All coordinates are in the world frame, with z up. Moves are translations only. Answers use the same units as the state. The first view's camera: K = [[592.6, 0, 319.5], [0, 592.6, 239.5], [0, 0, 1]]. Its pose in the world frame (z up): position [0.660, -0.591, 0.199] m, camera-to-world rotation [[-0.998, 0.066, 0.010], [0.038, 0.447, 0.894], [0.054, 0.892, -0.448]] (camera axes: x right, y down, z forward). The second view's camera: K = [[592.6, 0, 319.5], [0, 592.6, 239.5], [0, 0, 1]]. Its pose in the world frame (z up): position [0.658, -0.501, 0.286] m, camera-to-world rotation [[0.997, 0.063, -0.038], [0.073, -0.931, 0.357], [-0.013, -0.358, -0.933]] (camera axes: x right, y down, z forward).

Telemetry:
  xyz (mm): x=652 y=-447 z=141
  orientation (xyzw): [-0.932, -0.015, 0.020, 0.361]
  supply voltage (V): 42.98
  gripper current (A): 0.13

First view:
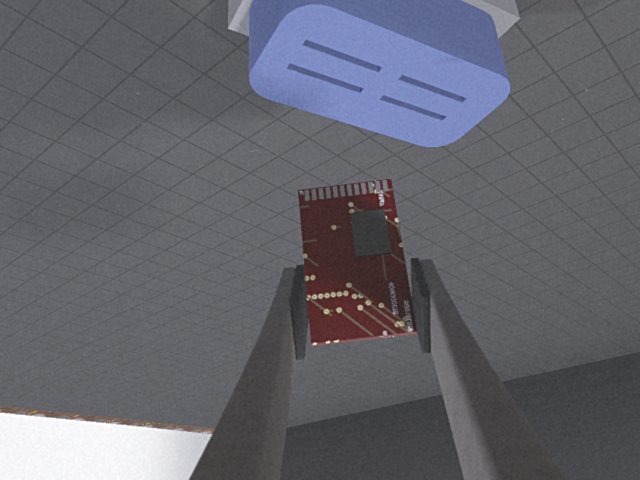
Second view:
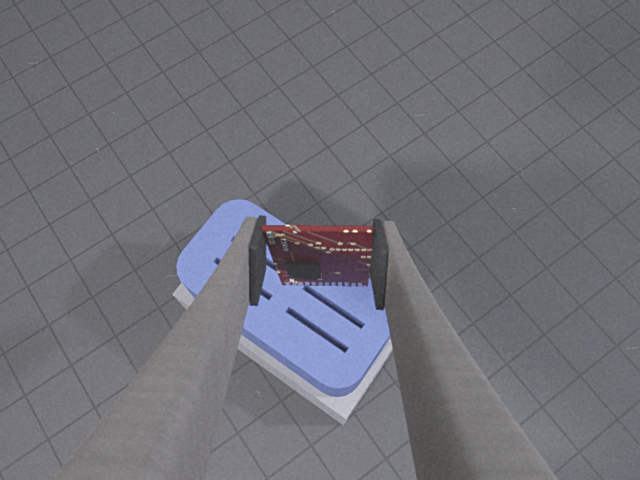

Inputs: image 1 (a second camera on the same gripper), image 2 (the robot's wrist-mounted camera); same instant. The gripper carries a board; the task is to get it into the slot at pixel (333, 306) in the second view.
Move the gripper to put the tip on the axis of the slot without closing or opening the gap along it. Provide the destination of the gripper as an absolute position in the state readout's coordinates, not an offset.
x=655 y=-443 z=141
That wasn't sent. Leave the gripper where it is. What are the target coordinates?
x=652 y=-447 z=141
